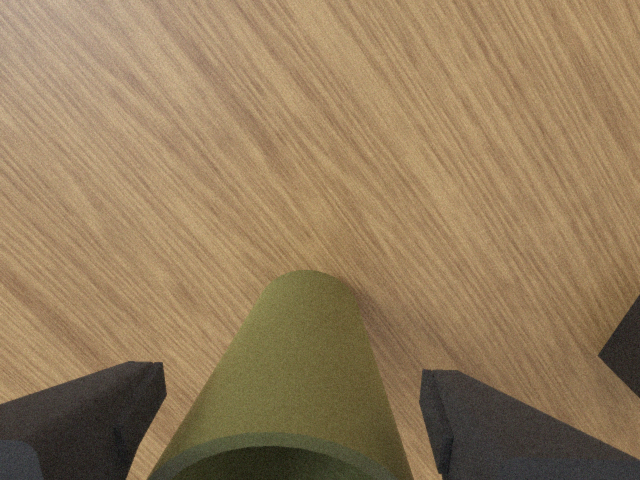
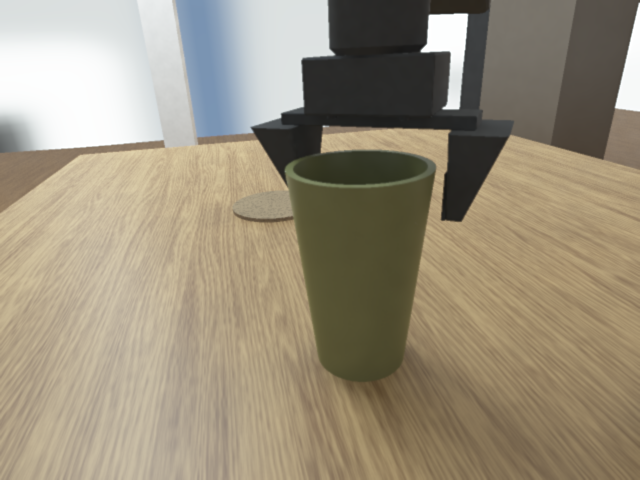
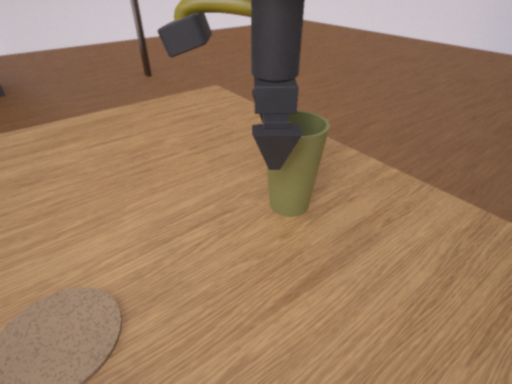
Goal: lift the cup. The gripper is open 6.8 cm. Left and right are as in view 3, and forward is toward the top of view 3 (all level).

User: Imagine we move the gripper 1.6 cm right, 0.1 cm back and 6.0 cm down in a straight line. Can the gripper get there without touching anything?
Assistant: No
